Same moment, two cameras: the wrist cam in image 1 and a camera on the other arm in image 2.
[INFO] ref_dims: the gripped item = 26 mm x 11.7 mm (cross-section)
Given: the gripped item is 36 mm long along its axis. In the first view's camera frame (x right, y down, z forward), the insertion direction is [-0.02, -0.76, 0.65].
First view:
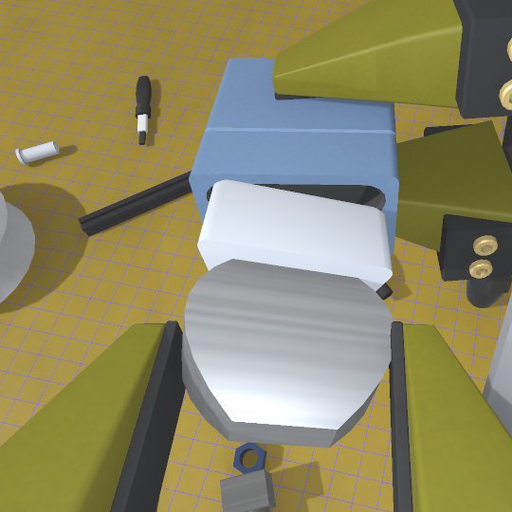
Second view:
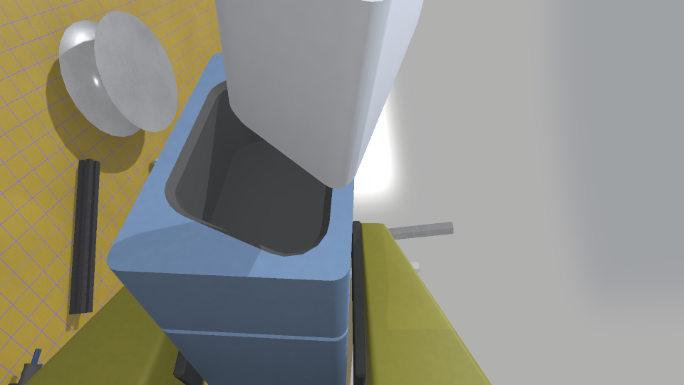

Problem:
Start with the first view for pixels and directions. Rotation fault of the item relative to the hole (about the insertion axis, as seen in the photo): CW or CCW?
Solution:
CW

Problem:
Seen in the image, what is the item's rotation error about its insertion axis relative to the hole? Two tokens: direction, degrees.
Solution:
clockwise 15

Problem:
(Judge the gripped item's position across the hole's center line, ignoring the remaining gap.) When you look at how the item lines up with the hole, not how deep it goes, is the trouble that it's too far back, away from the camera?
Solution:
No

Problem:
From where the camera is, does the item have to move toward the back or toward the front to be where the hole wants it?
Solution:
back

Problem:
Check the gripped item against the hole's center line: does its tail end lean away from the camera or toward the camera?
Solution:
toward

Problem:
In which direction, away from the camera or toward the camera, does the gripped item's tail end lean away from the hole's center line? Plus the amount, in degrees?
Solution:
7 degrees toward

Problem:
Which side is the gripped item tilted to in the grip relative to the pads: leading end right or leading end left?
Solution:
left
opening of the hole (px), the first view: (299, 218)
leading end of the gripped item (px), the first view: (297, 221)
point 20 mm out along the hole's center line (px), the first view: (288, 311)
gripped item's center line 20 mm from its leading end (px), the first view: (290, 319)
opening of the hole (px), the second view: (263, 135)
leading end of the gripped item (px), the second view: (329, 76)
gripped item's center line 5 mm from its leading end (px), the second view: (334, 25)
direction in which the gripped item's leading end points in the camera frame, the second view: [-0.11, 0.62, 0.78]
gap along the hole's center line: 8.2 mm
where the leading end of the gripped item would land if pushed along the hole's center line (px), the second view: (330, 143)
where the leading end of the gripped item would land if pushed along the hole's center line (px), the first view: (301, 187)

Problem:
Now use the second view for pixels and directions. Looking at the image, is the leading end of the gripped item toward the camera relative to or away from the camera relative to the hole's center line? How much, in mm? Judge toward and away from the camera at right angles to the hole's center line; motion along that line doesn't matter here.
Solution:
2.5 mm toward

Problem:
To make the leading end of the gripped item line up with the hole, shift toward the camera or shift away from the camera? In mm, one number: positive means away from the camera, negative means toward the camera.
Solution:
2.5
